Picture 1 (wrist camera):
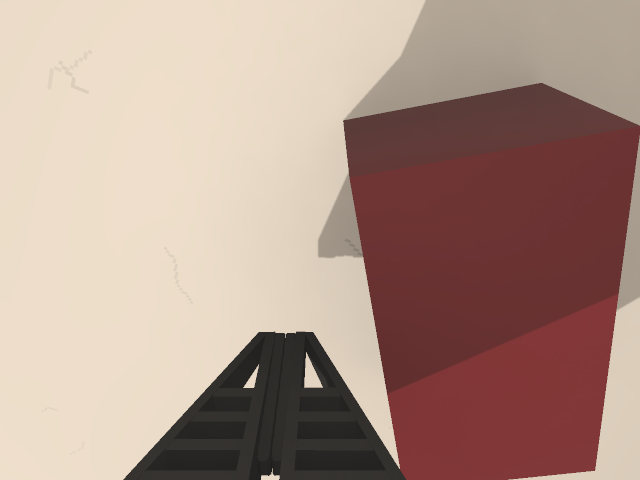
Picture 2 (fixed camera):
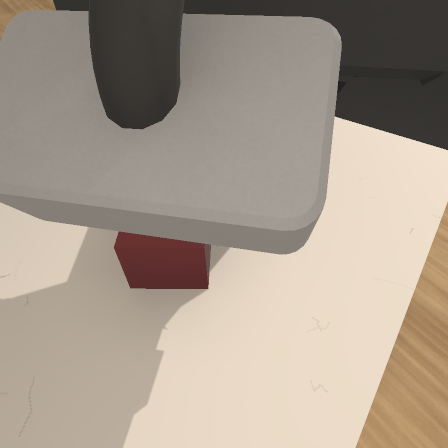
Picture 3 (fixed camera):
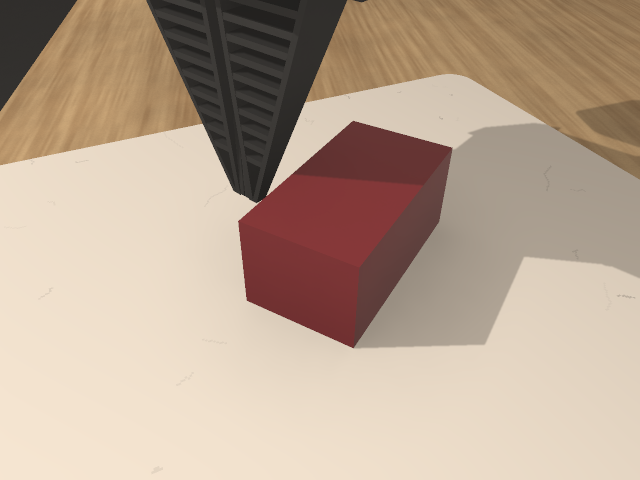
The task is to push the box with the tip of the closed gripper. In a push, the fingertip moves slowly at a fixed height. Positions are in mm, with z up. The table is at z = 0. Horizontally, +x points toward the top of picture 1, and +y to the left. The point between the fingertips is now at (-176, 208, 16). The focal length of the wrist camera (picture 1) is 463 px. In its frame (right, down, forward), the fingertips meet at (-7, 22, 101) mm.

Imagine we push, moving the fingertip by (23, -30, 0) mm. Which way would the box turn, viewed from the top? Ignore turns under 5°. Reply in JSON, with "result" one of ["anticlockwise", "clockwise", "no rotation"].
{"result": "clockwise"}

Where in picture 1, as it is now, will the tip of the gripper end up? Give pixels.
(437, 251)

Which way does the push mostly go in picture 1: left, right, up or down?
right

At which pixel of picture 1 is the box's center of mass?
(469, 296)
